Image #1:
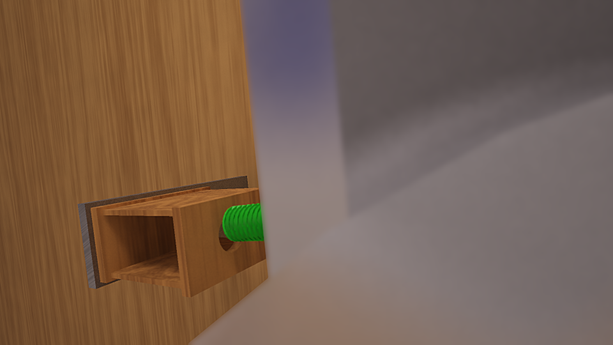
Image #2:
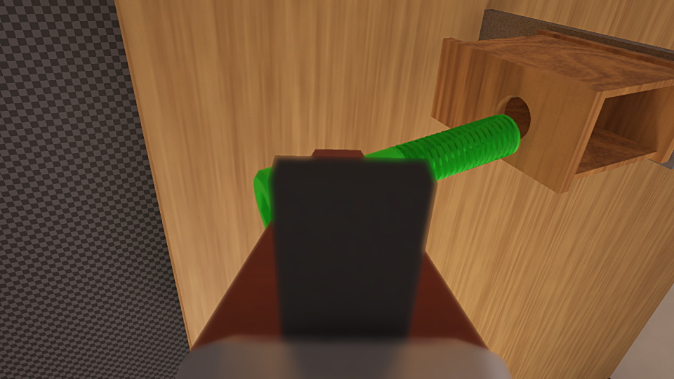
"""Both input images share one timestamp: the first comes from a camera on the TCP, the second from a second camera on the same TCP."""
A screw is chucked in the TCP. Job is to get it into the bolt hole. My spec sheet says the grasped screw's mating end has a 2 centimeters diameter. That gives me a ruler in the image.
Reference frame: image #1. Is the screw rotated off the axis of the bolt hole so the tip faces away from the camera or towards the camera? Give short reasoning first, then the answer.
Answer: If it were straight, the screw would be seen about 49° from end-on
It's seen about 45° from end-on
Its rear end leans 49 - 45 = 4° towards the camera, so its tip points away from the camera
Final answer: Away

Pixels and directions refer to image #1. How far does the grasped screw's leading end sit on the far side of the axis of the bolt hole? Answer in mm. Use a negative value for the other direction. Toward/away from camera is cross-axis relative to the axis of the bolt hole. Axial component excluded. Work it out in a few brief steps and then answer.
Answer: Image #1: tip at (234, 223), bolt hole at (231, 233)
Image #2: tip at (503, 134), bolt hole at (512, 118)
Let g be the gap along the axis, d the offset away from image #1's camera, and s the offset downward in image #1
s ≈ -5.5 mm
In image #1 it looks 1.2 mm out along the axis: 0.75 g + 0.66 d + 0.01 s = 1.2
In image #2 it looks 6.6 mm across the axis (down is positive): -0.7 d - 0.71 s = 6.6
Solving: g = 5.1 mm, d = -3.8 mm
Final answer: -3.8

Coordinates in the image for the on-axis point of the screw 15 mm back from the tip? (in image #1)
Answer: (255, 222)

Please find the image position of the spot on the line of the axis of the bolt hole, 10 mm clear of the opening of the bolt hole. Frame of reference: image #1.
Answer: (245, 234)

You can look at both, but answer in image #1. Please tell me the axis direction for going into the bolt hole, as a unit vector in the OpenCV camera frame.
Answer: [-0.86, 0.05, 0.50]

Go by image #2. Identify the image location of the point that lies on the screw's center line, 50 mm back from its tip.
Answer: (414, 164)

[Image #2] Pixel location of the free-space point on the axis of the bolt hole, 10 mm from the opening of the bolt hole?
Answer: (495, 121)

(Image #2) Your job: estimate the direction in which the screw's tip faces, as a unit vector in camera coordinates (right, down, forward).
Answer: [0.89, -0.29, 0.36]

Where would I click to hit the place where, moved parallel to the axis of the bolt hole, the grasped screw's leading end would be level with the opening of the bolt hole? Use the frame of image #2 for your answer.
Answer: (512, 132)

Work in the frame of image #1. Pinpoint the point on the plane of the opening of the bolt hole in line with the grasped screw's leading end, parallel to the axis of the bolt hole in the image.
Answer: (227, 223)

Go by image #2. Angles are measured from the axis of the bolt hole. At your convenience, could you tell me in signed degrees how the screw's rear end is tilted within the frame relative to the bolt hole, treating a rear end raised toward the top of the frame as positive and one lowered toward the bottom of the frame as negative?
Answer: -5°
